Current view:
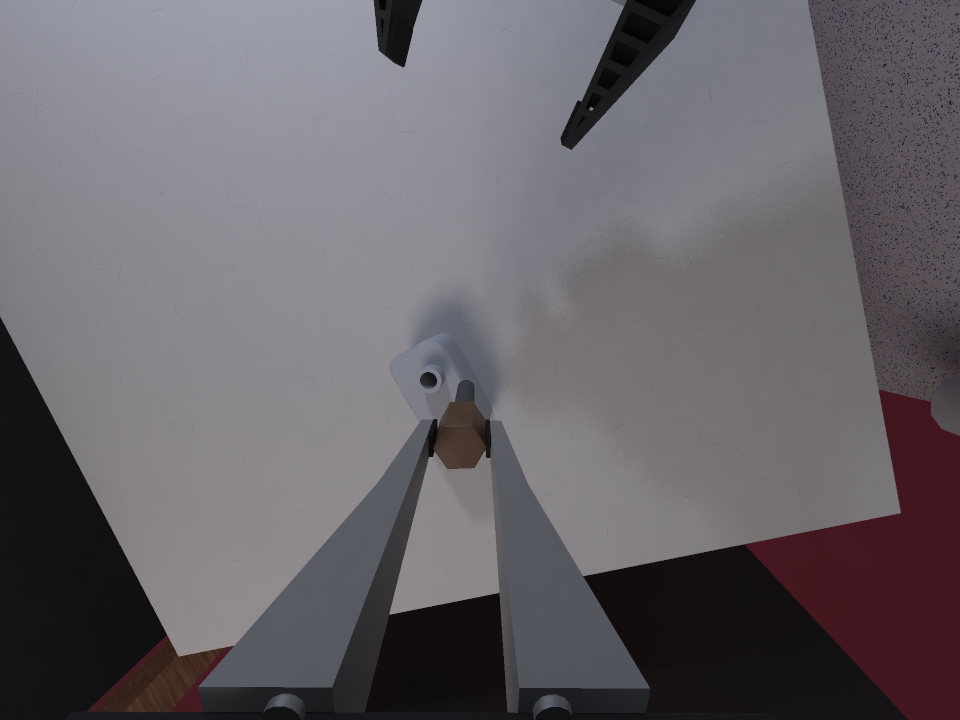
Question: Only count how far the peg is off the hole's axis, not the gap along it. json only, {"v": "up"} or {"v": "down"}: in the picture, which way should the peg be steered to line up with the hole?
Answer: {"v": "up"}
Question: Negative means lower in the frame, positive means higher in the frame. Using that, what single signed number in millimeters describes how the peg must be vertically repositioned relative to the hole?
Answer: +3.3 mm
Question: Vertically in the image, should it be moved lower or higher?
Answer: Higher
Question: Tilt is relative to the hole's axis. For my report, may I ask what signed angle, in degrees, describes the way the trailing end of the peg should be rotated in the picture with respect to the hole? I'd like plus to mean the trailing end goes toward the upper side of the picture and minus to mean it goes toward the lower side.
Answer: +3°
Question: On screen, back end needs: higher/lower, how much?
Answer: Higher, 3°
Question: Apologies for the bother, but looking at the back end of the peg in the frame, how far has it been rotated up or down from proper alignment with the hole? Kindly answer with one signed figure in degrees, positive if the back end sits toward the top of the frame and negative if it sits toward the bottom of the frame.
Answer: -3°
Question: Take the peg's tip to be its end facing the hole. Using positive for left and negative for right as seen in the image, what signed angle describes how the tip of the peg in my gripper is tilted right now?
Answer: 7°
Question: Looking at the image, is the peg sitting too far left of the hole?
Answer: No
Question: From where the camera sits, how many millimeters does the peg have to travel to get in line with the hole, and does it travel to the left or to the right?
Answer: 27.4 mm, to the left
